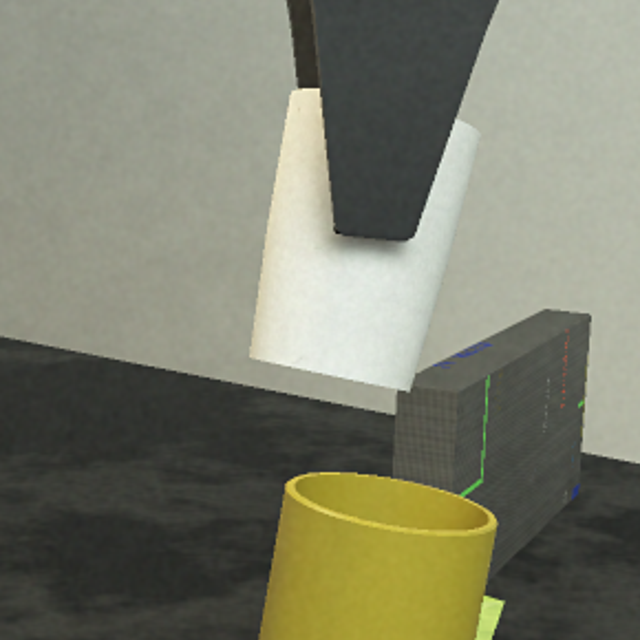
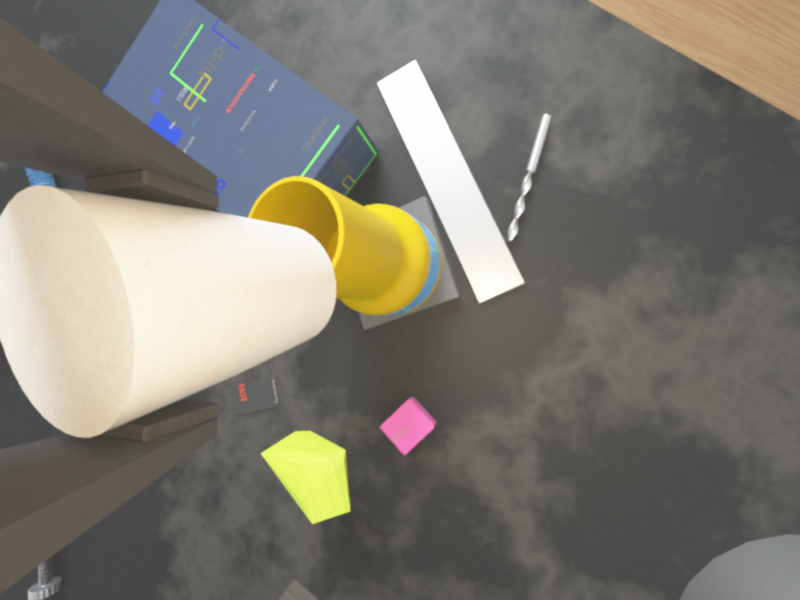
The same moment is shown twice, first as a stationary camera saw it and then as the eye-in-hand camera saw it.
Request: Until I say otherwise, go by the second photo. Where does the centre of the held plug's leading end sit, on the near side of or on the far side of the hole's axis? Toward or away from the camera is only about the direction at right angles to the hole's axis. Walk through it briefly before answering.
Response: The second photo: leading end at (287, 285), hole at (290, 236)
The first photo: leading end at (329, 374), hole at (392, 501)
Let g be the gap along the axis, d the offset away from the second photo's camera, and s the offset downward in the second photo
s ≈ 13.0 mm
In the second photo it looks -1.9 mm out along the axis: 0.62 g + 0.78 d - 0.07 s = -1.9
In the first photo it looks 19.3 mm out along the axis: 0.97 g + 0.23 s = 19.3
Solving: g = 16.8 mm, d = -14.6 mm
Answer: near side
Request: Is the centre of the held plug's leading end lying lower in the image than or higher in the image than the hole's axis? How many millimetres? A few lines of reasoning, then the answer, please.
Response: Leading end at (287, 285), hole at (290, 236)
Gap along the axis ≈ 16.8 mm
Pushed straight in, it lands at (324, 288)
Its miss has a component of 45.0 px toward the bottom of the picture
Scale that way ≈ 3.47 px/mm
Offset = 45.0 / 3.47 = 13.0 mm
Answer: lower, 13.0 mm
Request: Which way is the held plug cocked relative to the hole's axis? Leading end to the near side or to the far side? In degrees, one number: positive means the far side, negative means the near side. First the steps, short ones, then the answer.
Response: Leading end at (287, 285)
30 mm back along its center line: (168, 301)
If it were straight, that would be at (173, 275)
The difference has a component of 3.5 px to the far side
At about 4.26 px/mm, that's 3.5 / 4.26 = 0.8 mm
Its back end leans asin(0.8 / 30) = 2° that way, so its leading end points to the near side
Answer: -2
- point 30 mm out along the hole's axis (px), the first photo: (424, 322)
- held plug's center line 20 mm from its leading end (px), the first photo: (354, 261)
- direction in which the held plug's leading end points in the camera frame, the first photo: [-0.21, 0.98, -0.06]
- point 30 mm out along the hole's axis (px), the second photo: (205, 212)
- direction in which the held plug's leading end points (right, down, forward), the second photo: [0.41, -0.14, 0.90]
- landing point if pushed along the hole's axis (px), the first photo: (313, 469)
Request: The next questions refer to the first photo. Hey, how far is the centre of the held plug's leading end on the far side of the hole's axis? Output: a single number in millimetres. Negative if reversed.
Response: 13.6
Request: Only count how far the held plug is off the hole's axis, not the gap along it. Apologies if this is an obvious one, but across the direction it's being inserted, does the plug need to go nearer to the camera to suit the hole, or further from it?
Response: nearer
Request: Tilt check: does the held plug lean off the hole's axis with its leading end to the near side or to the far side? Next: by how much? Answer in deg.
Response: near side, 9 deg
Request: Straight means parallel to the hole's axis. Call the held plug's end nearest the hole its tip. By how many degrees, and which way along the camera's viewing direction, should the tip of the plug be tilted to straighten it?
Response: 9° away from the camera
